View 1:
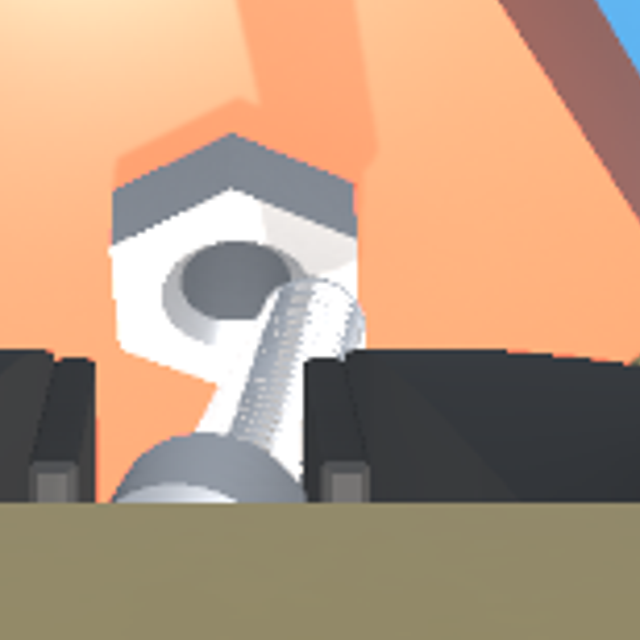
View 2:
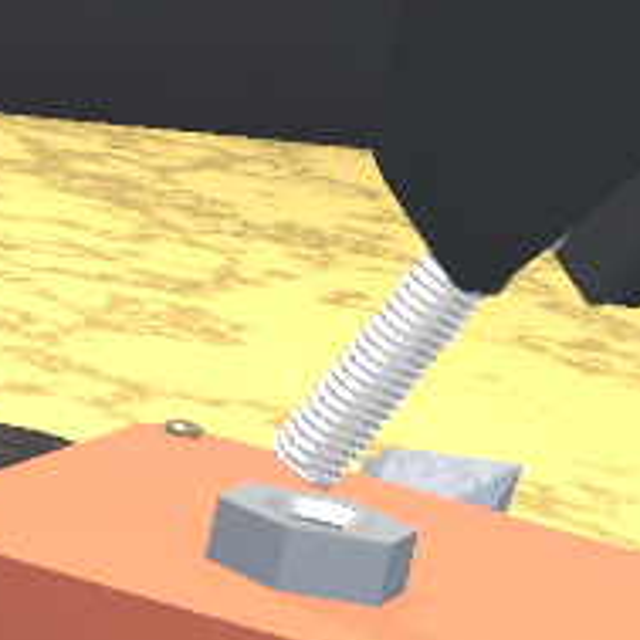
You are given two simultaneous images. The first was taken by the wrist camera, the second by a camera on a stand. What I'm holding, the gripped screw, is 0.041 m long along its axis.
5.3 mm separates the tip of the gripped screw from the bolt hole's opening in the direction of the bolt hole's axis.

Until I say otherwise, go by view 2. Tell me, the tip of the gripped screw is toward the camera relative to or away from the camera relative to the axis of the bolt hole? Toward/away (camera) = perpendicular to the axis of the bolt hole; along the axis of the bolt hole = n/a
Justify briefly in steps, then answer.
View 2: tip at (300, 465), bolt hole at (319, 512)
View 1: tip at (315, 324), bolt hole at (236, 295)
Let g be the gap along the axis, d the offset away from view 2's camera, and s the offset to the right in view 2
s ≈ -2.8 mm
In view 2 it looks 4.1 mm out along the axis: 0.98 g + 0.2 d = 4.1
In view 1 it looks 5.8 mm across the axis (right is positive): -0.71 d - 0.71 s = 5.8
Solving: g = 5.3 mm, d = -5.4 mm
Answer: toward
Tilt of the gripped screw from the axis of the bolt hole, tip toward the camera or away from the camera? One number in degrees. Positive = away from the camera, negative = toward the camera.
7
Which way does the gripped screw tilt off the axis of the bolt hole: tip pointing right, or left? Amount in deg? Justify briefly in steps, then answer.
Tip at (300, 465)
20 mm back along its center line: (424, 311)
If it were straight, that would be at (343, 269)
The difference has a component of 87.7 px right
At about 10.21 px/mm, that's 87.7 / 10.21 = 8.6 mm
Its tail end leans asin(8.6 / 20) = 25° that way, so its tip points left
Answer: 25 degrees left
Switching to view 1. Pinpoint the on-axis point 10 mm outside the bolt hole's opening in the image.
(238, 391)
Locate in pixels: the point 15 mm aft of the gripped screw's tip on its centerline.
(274, 406)
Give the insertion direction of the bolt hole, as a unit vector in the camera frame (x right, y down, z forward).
[0.00, -0.75, 0.66]
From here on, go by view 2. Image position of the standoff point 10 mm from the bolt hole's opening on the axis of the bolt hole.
(340, 416)
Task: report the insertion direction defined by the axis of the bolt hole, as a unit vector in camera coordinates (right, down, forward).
[-0.21, 0.98, 0.06]
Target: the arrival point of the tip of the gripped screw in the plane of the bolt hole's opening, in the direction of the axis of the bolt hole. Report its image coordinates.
(289, 517)
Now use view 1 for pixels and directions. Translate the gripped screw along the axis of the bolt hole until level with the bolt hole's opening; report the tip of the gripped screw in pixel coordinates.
(313, 275)
